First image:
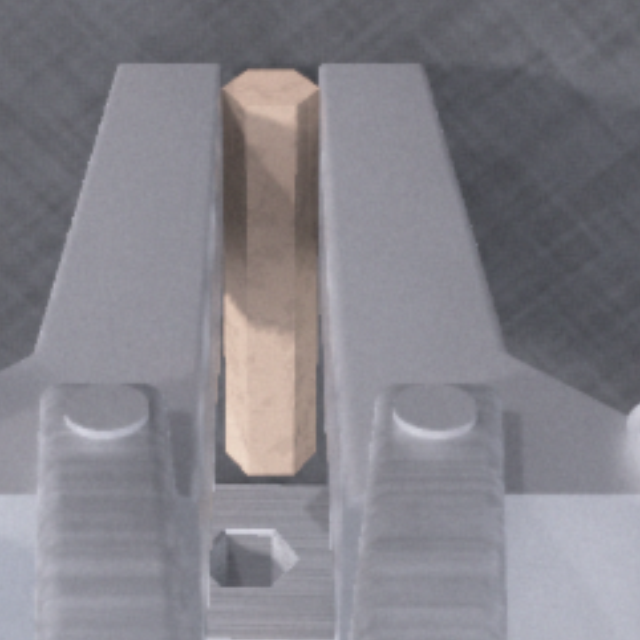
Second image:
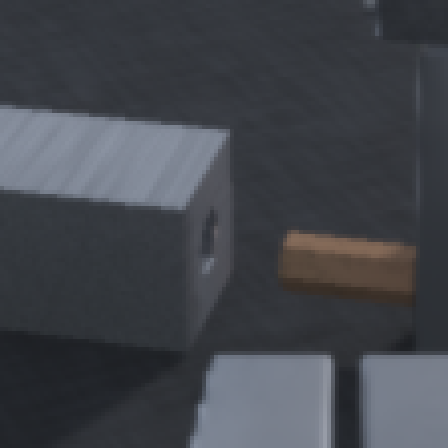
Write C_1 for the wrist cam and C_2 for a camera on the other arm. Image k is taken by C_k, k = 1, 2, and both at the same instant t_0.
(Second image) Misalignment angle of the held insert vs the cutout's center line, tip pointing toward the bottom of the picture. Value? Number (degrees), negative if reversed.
0.0
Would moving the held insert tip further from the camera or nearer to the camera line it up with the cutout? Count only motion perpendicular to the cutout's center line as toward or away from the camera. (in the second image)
further
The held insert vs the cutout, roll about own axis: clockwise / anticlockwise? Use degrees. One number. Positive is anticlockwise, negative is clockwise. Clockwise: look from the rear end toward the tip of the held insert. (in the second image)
1.9
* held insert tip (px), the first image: (270, 451)
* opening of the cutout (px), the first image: (247, 557)
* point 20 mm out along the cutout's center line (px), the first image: (246, 363)
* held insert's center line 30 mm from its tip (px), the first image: (270, 136)
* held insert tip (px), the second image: (286, 261)
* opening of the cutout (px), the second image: (209, 240)
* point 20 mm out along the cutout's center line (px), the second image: (359, 258)
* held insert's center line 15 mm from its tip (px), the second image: (400, 275)
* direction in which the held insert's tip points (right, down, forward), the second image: [-0.98, -0.12, 0.18]
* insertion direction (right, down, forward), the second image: [-0.98, -0.12, 0.18]
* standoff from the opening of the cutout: 11 mm
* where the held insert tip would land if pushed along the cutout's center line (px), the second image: (205, 251)
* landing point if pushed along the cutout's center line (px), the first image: (270, 553)
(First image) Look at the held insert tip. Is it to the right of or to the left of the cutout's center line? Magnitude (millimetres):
right, 2 mm
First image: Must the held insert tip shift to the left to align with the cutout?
yes
